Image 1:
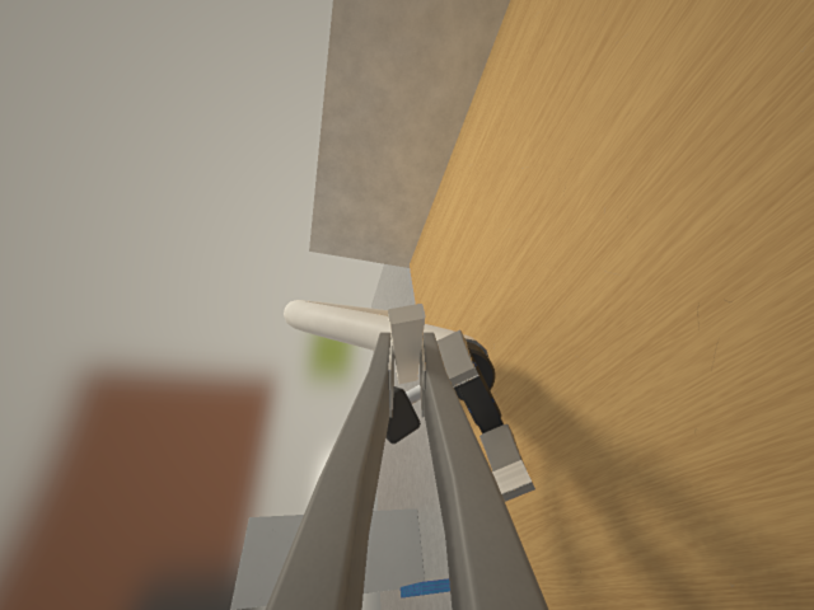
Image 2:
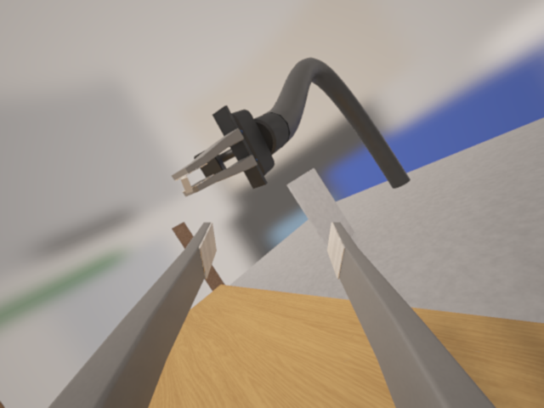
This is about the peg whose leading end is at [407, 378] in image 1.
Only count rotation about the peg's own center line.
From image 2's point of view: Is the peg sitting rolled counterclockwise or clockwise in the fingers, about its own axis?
Clockwise
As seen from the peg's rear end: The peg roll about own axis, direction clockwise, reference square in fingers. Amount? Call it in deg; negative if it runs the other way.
-11
